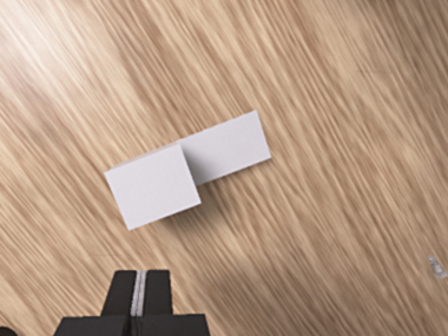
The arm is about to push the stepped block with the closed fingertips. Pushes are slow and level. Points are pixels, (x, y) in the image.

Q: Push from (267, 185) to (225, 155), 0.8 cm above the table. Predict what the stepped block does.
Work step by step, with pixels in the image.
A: In the image, it goes mostly left.
The center of mass is at (167, 174).
The push's line passes above the center of mass.
Pushing left, above the center of mass, turns it counterclockwise.
Answer: It slides, and turns counterclockwise by about 20° (seen from above).
